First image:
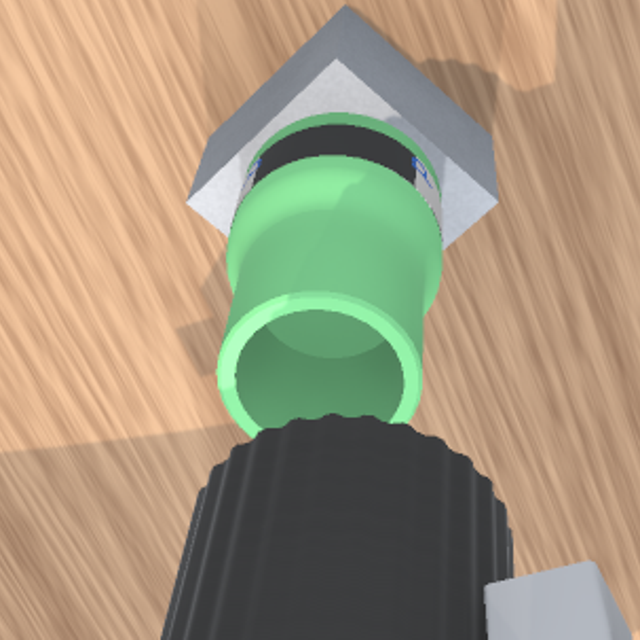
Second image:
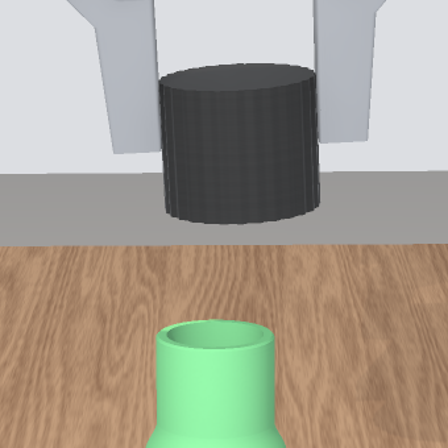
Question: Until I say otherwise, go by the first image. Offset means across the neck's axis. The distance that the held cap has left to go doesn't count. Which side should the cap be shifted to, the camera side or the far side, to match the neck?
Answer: The far side, 2.6 mm.
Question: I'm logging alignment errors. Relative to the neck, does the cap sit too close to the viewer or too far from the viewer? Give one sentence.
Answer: It sits too close to the viewer.
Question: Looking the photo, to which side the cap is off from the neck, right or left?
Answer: Right
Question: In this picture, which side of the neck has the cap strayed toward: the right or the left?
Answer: It has strayed toward the right.
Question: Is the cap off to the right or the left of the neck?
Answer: It's off to the right.
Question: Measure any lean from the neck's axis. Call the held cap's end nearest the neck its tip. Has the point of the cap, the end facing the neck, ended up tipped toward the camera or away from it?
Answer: Toward the camera
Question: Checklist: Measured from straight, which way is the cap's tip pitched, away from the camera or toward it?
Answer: The tip is pitched 3° toward the camera.
